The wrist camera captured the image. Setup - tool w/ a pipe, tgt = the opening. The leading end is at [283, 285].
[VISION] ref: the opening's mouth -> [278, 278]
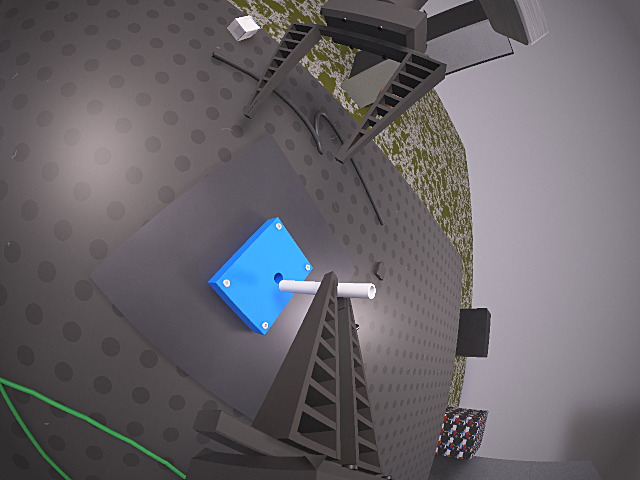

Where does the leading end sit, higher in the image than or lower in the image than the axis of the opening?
lower

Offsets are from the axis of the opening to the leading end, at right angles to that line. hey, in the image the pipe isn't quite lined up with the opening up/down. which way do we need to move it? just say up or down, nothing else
up

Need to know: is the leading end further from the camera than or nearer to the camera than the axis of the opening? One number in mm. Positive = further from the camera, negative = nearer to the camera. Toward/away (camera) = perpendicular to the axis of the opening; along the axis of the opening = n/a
-5.7

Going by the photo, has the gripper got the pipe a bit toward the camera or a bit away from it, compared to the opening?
A bit toward the camera, 5.7 mm.

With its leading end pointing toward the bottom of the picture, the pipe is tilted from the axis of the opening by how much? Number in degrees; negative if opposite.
-3

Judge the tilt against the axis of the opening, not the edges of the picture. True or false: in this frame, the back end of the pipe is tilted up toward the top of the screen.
False

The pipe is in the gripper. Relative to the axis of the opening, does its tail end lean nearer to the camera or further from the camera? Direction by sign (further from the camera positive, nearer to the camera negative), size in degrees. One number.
+3

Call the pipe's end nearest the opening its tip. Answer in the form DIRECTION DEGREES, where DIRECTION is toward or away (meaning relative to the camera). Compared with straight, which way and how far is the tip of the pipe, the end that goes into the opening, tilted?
toward 3

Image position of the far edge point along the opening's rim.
[283, 278]

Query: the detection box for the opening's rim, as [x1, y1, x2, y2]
[274, 272, 282, 283]

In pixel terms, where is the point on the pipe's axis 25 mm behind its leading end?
[308, 287]

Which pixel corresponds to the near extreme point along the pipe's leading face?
[278, 286]

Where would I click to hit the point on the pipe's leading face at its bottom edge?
[283, 291]

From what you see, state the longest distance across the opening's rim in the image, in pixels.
11

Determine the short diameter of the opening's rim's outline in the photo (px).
9

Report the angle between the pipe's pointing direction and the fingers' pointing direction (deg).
63

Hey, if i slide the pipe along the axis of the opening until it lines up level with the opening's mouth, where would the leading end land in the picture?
[272, 285]
